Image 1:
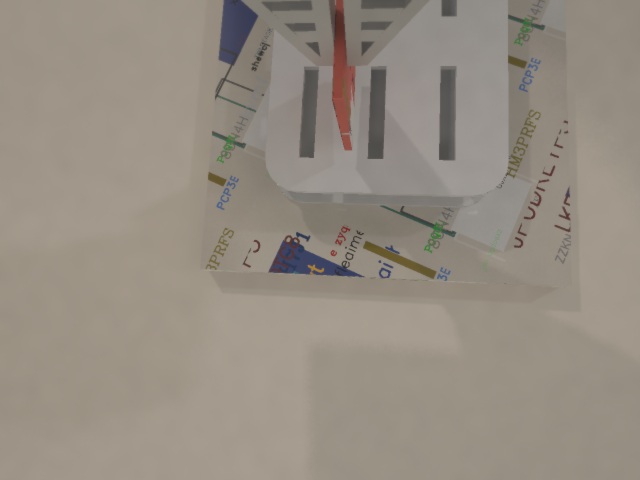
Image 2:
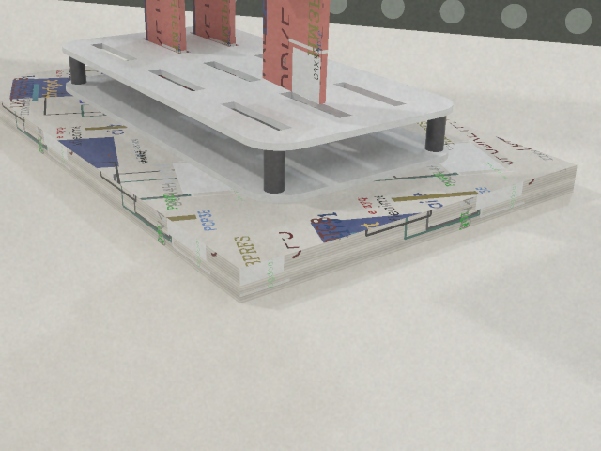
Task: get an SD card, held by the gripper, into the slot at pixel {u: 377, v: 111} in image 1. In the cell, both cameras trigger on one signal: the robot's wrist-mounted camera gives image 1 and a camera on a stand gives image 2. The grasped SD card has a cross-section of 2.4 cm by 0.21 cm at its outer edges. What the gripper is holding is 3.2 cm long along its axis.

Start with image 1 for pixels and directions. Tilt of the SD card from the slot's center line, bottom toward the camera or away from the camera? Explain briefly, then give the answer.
If it were straight, the SD card would be seen about 25° from end-on
It's seen about 23° from end-on
Its rear end leans 25 - 23 = 2° toward the camera, so its bottom points away from the camera
=> Away
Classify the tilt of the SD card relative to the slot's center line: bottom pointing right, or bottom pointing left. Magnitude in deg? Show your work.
Bottom at (350, 104)
30 mm back along its center line: (340, 42)
If it were straight, that would be at (345, 34)
The difference has a component of 4.8 px left
At about 5.28 px/mm, that's 4.8 / 5.28 = 0.9 mm
Its rear end leans asin(0.9 / 30) = 2° that way, so its bottom points right
=> 2° right
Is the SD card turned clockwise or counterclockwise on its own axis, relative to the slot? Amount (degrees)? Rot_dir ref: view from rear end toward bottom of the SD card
0°
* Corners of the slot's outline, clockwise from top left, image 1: (371, 66), (386, 66), (383, 159), (367, 158)
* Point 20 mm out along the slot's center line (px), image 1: (380, 73)
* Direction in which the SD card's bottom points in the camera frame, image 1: [0.13, 0.09, 0.99]
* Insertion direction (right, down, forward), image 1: [0.10, 0.14, 0.99]
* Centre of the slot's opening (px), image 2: (314, 104)
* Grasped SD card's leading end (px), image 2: (293, 90)
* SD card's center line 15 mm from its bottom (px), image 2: (294, 31)
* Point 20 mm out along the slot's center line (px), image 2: (316, 26)
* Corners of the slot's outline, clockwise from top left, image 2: (278, 93), (291, 91), (352, 115), (339, 118)
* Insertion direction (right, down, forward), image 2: [-0.02, 0.91, 0.41]
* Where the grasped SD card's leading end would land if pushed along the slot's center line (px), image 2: (292, 108)
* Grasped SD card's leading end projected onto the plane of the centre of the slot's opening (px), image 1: (350, 112)
